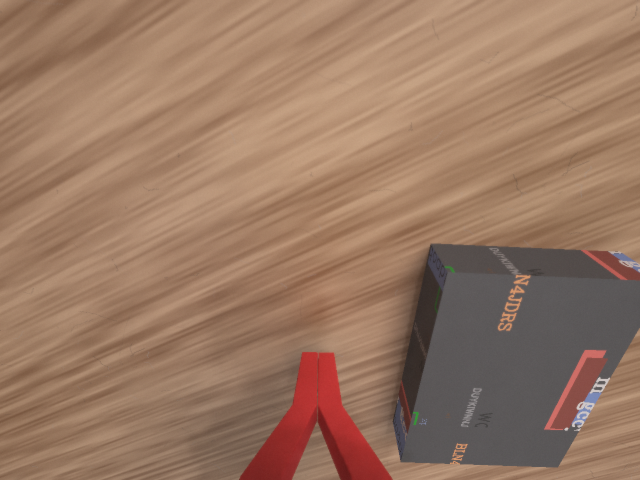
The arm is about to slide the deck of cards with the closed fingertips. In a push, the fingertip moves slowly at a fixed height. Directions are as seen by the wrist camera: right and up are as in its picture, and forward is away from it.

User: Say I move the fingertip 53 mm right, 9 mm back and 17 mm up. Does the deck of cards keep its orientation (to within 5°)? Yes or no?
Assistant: No
